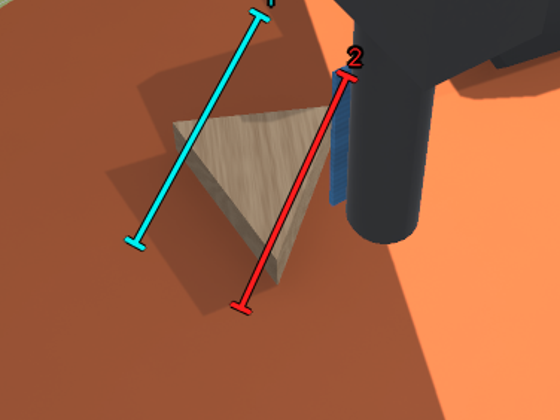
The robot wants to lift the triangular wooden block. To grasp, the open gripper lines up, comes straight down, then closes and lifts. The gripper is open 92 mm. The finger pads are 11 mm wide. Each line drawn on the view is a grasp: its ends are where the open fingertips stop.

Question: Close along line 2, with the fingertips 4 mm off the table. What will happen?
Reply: It's held firmly, and lifts cleanly.
